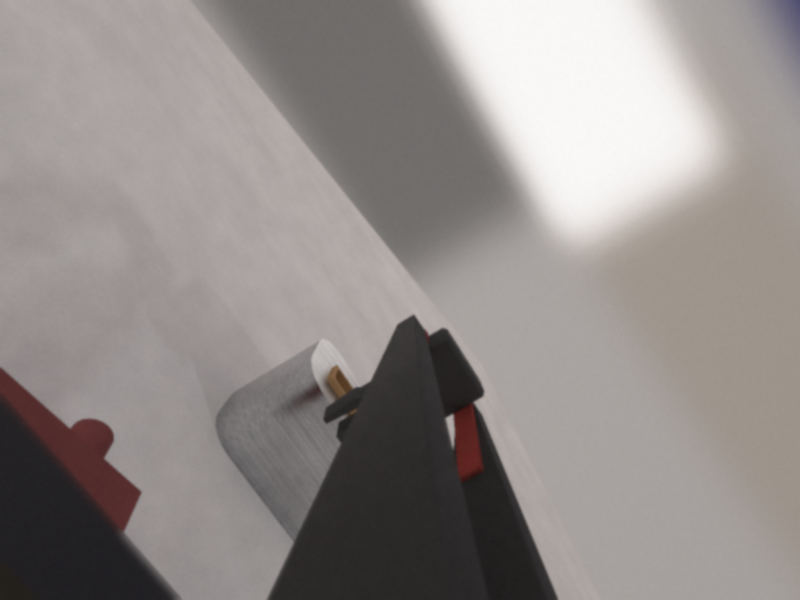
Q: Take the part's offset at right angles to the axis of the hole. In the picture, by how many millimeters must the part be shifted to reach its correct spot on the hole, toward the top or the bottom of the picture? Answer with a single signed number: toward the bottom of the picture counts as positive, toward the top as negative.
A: -8.6 mm
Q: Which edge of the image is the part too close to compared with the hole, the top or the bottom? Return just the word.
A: bottom
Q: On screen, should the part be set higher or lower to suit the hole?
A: higher
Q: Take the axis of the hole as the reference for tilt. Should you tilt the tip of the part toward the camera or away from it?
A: away
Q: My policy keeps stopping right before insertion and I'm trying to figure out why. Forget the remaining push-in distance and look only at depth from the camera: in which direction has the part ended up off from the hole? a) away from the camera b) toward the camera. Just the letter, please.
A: b
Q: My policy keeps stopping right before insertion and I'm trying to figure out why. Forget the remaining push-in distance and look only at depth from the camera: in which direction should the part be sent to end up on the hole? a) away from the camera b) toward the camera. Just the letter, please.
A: a
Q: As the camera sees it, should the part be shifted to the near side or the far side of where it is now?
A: the far side
